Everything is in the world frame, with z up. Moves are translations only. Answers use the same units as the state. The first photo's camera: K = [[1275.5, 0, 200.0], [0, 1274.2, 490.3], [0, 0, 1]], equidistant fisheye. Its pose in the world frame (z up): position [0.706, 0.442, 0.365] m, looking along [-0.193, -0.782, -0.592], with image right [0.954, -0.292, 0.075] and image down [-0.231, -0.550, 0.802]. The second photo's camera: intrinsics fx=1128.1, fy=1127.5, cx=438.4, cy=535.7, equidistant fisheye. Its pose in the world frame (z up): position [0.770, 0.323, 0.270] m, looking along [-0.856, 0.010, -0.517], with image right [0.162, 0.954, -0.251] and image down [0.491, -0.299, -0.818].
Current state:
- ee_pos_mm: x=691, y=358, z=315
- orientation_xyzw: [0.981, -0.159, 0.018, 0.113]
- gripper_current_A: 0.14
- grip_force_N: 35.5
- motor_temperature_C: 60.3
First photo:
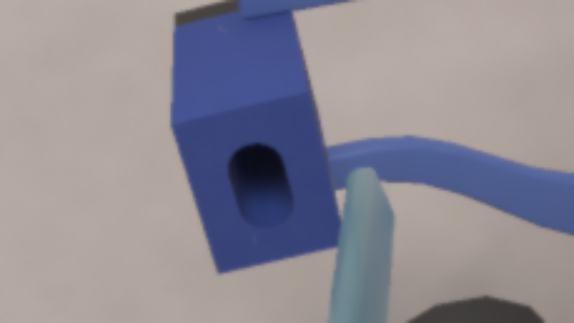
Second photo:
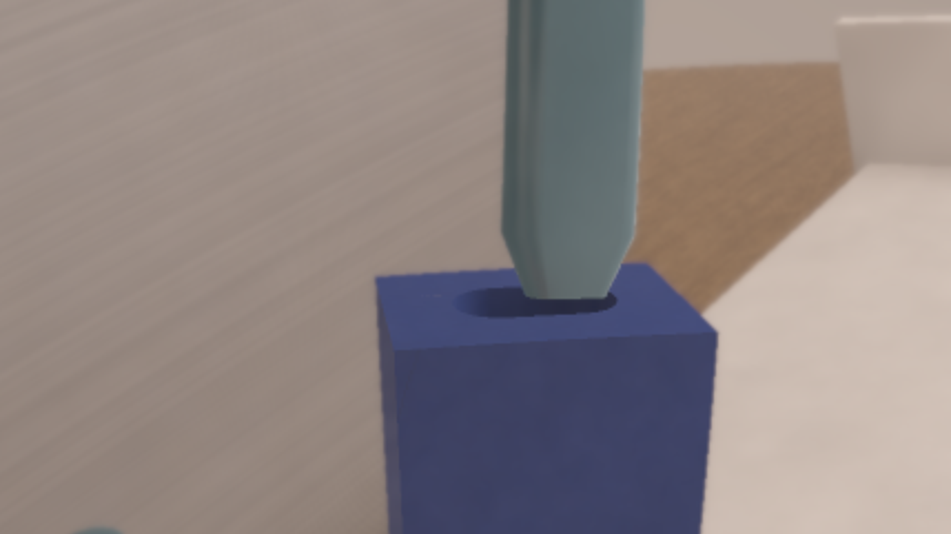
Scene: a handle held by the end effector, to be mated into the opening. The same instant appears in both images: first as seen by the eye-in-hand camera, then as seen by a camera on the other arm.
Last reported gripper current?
0.14 A
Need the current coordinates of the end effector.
x=691, y=358, z=315
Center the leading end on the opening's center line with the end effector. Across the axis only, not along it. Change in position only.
x=-14, y=1, z=0
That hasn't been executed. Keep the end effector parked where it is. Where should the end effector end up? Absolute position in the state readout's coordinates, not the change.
x=691, y=358, z=315
